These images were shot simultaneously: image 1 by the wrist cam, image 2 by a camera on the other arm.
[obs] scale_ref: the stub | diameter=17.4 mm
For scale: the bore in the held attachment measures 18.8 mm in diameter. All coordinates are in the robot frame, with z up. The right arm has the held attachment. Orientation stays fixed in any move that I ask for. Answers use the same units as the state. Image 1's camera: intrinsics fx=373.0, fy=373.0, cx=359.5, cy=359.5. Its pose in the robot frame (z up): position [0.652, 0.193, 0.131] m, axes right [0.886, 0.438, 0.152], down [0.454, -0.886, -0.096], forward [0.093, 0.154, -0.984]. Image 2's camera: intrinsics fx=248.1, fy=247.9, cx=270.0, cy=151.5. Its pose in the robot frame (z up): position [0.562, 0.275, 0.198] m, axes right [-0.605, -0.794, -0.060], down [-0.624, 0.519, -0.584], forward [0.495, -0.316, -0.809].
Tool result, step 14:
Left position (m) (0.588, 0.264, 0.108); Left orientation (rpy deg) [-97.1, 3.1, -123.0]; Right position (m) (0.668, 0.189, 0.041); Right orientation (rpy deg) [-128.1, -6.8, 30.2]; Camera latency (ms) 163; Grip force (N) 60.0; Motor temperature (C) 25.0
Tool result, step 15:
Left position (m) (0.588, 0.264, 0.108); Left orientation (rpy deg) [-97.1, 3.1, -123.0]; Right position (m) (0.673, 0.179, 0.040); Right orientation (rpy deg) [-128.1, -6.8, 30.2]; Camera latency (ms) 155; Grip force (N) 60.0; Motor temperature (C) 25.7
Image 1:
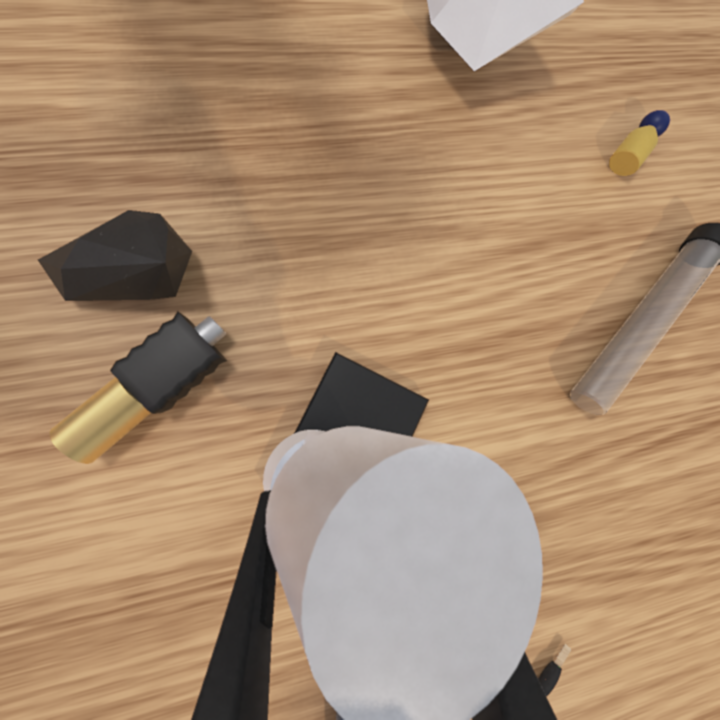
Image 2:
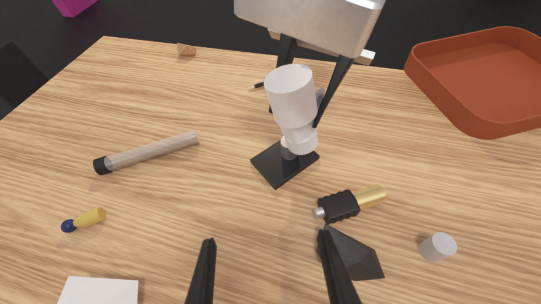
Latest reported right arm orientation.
[-128.1, -6.8, 30.2]
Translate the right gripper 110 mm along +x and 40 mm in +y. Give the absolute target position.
(0.783, 0.219, 0.040)
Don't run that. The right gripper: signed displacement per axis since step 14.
(0.005, -0.010, -0.001)
